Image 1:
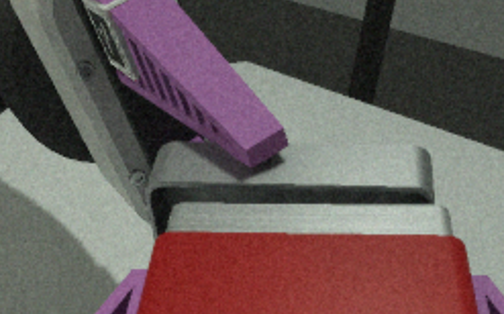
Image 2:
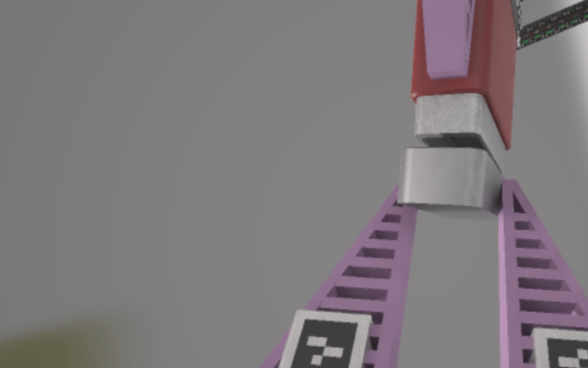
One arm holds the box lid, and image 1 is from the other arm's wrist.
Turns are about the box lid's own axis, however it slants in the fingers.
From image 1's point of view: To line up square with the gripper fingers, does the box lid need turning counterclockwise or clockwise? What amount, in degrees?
13° counterclockwise
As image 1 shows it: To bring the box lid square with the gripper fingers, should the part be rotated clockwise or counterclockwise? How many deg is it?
13° counterclockwise
